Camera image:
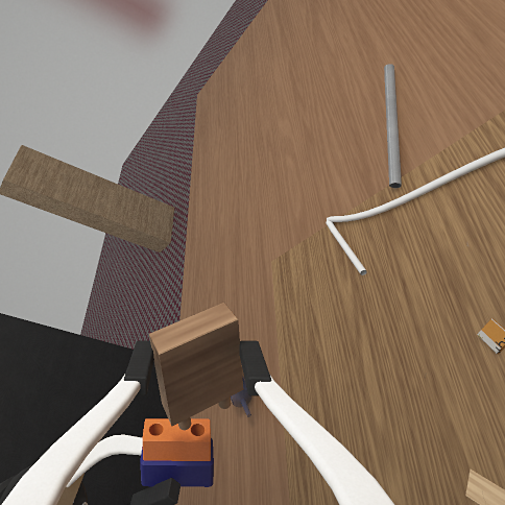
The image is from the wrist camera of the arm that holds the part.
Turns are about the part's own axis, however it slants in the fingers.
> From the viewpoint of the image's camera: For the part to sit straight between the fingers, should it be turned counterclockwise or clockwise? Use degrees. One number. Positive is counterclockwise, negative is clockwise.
-25.3
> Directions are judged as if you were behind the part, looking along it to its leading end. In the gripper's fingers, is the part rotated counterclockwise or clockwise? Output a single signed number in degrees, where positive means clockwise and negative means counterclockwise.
-25.3
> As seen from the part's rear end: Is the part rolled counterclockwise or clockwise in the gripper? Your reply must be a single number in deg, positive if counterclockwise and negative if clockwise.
25.3
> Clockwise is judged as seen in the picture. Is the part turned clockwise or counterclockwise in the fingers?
counterclockwise
